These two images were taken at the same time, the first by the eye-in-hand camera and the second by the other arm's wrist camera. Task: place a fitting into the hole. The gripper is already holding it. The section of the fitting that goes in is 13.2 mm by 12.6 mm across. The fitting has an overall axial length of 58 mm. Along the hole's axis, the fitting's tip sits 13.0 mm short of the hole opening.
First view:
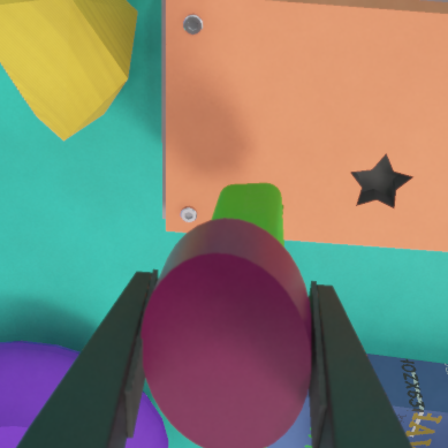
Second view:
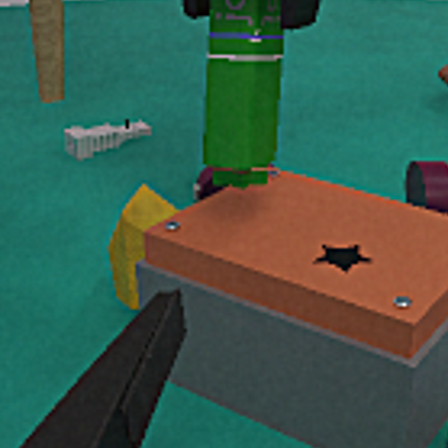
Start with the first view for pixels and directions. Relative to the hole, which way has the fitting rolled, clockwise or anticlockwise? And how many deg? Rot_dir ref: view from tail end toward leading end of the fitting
anticlockwise, 9 degrees
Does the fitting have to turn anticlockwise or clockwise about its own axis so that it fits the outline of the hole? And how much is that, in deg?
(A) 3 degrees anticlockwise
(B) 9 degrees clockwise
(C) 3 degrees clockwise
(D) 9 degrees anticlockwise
B
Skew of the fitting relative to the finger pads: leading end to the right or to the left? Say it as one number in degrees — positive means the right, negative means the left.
4
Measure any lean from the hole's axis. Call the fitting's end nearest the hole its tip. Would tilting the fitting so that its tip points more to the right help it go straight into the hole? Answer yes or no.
no
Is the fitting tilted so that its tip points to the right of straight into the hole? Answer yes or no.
yes
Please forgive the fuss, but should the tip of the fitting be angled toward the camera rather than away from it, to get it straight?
Yes
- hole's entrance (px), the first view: (380,183)
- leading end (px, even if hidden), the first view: (254,214)
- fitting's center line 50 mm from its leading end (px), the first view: (231,333)
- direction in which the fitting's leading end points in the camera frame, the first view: [0.09, -0.47, 0.88]
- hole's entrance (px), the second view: (342,256)
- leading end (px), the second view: (239,183)
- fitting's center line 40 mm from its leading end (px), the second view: (248,18)
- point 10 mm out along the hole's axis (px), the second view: (344,218)
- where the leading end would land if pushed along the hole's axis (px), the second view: (239,230)
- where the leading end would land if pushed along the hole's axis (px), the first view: (255,185)
